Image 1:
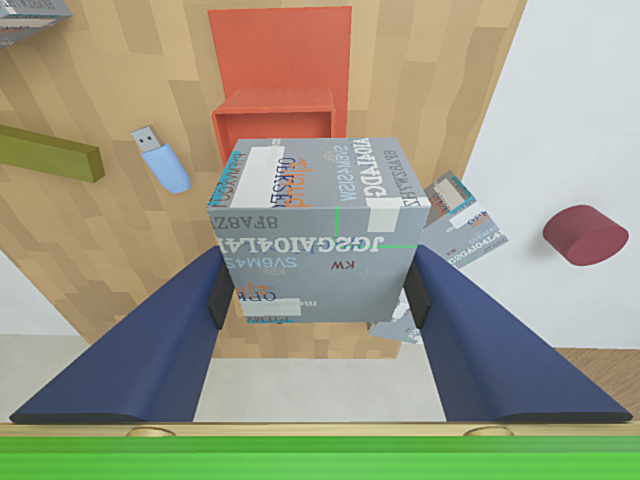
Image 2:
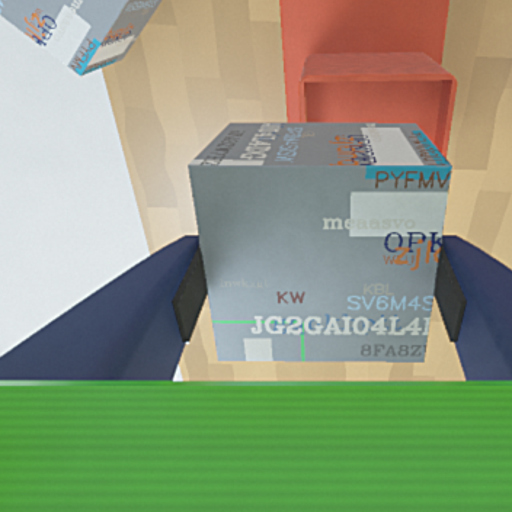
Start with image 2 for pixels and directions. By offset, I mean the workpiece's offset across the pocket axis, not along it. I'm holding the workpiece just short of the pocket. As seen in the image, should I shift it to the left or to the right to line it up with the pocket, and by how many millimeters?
To the right, 17.5 mm
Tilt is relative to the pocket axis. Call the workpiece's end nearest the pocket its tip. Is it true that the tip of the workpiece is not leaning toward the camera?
Yes
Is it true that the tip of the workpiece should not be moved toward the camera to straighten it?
No
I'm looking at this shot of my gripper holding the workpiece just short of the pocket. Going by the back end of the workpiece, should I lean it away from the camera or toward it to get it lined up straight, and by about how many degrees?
Away from the camera, 5°
